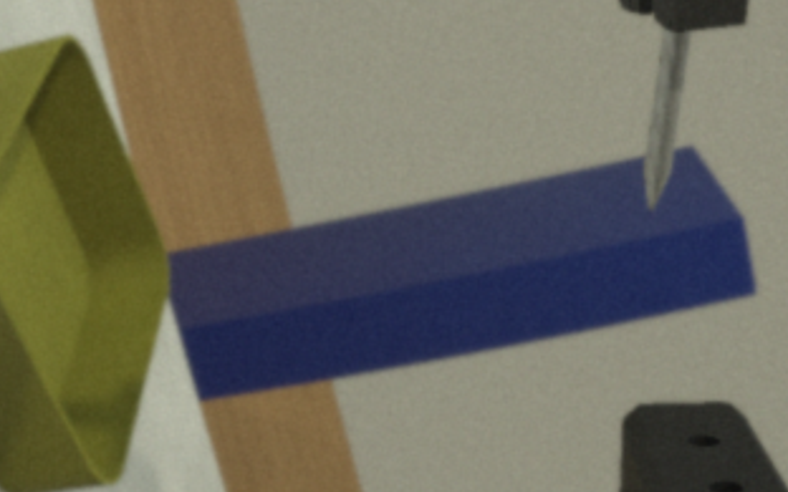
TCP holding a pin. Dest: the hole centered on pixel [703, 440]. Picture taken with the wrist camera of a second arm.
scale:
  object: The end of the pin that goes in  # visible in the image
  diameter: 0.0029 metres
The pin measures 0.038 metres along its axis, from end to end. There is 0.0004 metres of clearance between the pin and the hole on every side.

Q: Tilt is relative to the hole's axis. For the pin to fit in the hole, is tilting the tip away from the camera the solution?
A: No
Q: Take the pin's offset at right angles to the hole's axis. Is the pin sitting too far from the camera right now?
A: No
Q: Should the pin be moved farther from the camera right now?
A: Yes
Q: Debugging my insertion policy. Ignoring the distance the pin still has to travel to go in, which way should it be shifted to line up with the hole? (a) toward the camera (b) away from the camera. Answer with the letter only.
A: b
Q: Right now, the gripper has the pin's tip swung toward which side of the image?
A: Left
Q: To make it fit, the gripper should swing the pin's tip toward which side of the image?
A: Right
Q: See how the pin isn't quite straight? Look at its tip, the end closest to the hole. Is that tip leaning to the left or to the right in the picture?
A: Left
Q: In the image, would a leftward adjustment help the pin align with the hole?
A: No
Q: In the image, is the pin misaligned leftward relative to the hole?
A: Yes
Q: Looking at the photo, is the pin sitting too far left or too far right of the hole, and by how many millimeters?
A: Too far left, 7 mm
